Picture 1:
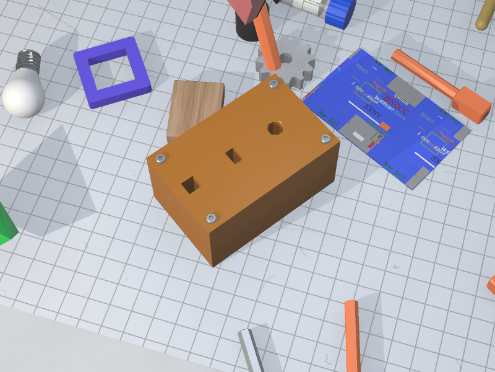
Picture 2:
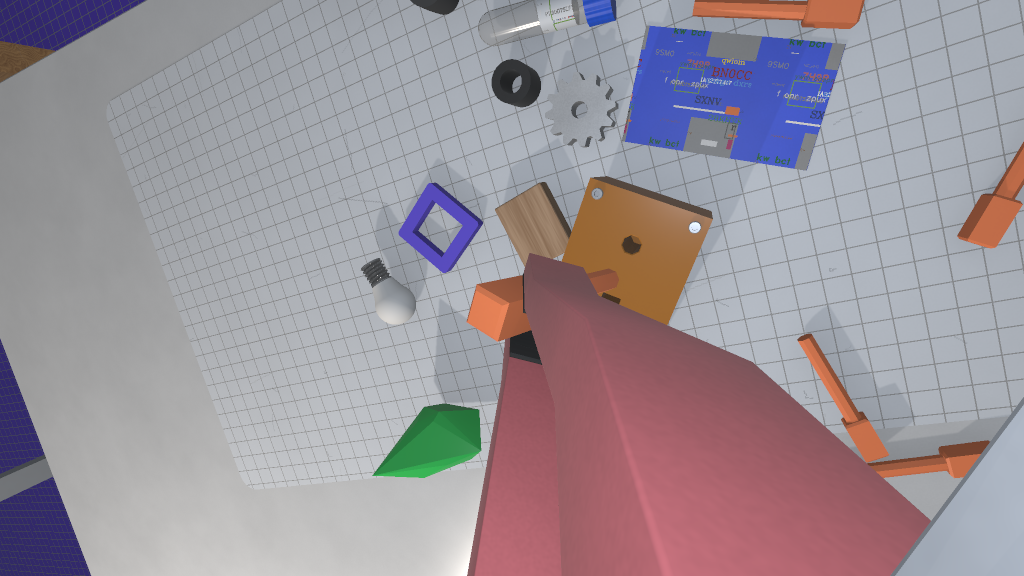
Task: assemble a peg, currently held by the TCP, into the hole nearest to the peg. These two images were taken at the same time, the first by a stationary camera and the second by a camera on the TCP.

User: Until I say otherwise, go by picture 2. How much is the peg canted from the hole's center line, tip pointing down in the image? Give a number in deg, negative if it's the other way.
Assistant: 3
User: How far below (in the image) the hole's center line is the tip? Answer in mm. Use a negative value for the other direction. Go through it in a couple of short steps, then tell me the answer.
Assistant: Tip at [609, 279], hole at [631, 244]
Gap along the axis ≈ 60.3 mm
Pushed straight in, it lands at [631, 252]
Its miss has a component of 7.7 px down in the image
Scale that way ≈ 2.24 px/mm
Offset = 7.7 / 2.24 = 3.4 mm
Answer: 3.4
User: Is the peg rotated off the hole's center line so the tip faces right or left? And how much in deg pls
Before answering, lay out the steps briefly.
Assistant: Tip at [609, 279]
50 mm back along its center line: [524, 302]
If it were straight, that would be at [575, 318]
The difference has a component of 54.3 px left
At about 3.79 px/mm, that's 54.3 / 3.79 = 14.3 mm
Its tail end leans asin(14.3 / 50) = 17° that way, so its tip points right
Answer: Right, 17°
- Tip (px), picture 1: [274, 65]
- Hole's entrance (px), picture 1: [275, 127]
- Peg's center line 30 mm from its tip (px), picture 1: [260, 17]
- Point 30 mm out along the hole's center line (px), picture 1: [276, 96]
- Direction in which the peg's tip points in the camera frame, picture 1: [0.22, 0.63, 0.75]
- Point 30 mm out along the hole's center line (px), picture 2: [621, 255]
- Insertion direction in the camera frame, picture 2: [0.34, -0.21, 0.92]
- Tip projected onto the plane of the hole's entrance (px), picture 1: [272, 132]
